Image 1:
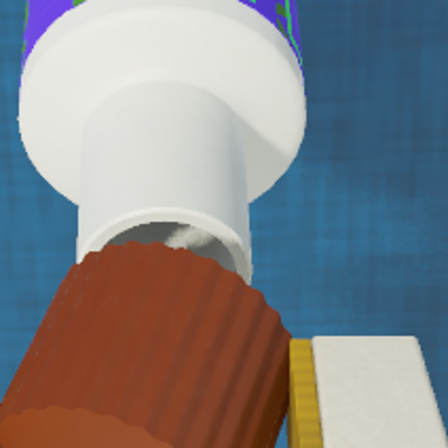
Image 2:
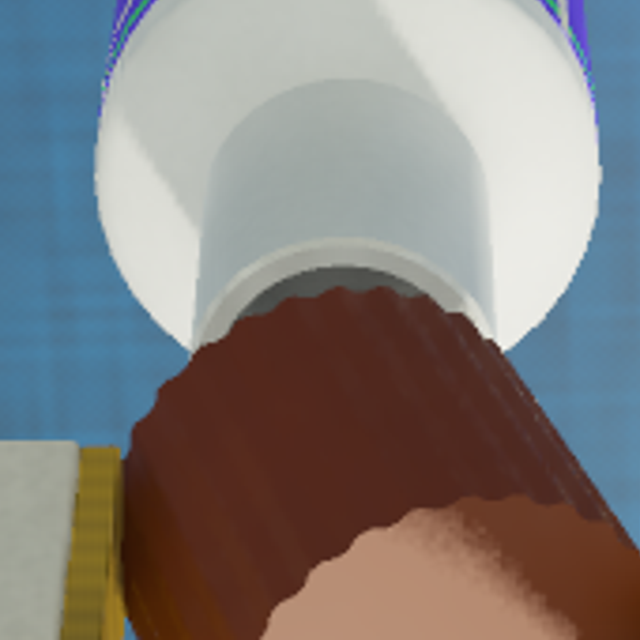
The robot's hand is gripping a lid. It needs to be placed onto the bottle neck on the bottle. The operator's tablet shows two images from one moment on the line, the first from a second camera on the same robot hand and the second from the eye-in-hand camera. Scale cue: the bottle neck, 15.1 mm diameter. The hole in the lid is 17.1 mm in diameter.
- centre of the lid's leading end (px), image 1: (176, 338)
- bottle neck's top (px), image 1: (164, 274)
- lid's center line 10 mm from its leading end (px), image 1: (135, 433)
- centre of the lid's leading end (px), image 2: (323, 490)
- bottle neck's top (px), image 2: (343, 380)
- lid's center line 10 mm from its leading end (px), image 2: (394, 617)
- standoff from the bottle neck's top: 7.8 mm
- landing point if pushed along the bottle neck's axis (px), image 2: (325, 396)
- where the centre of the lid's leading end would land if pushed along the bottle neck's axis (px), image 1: (174, 267)
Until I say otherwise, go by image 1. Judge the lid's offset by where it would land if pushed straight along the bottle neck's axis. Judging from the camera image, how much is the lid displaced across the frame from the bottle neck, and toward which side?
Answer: 0.9 mm toward the right
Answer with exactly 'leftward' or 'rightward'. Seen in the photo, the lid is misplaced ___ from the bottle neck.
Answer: rightward
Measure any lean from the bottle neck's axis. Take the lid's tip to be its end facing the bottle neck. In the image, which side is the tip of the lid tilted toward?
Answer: Right
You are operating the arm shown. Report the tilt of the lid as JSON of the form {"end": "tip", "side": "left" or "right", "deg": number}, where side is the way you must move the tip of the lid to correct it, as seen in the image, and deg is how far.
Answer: {"end": "tip", "side": "left", "deg": 19}
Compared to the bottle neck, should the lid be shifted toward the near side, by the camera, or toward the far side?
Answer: Toward the far side, 0.9 mm.
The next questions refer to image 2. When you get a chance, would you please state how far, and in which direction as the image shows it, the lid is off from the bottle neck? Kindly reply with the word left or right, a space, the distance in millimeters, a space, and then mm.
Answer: left 0.9 mm
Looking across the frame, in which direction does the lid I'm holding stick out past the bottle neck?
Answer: To the left.
